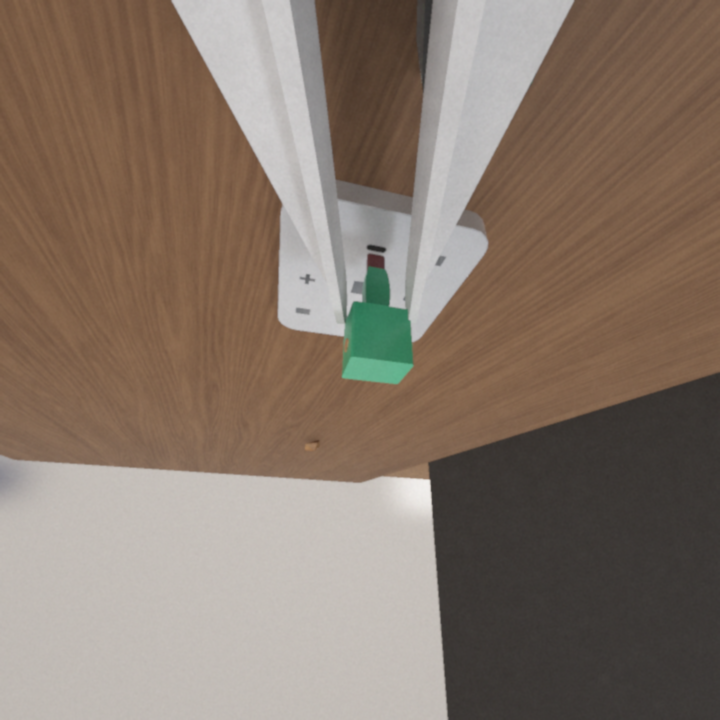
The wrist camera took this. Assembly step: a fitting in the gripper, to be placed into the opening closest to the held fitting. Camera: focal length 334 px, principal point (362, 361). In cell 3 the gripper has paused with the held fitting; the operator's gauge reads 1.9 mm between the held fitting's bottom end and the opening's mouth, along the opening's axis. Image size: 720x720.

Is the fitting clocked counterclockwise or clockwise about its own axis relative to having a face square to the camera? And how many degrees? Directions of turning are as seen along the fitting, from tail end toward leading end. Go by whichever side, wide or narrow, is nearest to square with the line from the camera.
Clockwise, 16°
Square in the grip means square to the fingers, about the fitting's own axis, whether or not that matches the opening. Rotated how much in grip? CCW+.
-16°
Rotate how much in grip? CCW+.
+16°
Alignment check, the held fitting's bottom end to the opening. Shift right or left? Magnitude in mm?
Right, 0.3 mm
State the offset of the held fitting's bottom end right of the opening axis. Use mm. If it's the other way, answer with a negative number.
-0.3
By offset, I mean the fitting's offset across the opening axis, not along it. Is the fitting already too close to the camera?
No
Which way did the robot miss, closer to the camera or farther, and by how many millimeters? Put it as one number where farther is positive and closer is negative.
+2.3 mm
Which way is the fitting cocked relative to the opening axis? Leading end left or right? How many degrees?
0°
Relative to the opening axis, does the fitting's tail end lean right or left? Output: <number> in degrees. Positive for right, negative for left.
0
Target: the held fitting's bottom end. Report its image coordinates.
(375, 256)
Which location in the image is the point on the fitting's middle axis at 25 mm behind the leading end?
(376, 306)
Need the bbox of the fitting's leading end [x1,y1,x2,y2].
[366, 253, 384, 259]
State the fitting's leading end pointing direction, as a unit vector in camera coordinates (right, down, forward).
[0.01, -0.89, 0.46]
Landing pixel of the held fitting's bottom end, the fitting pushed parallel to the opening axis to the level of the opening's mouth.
(375, 252)
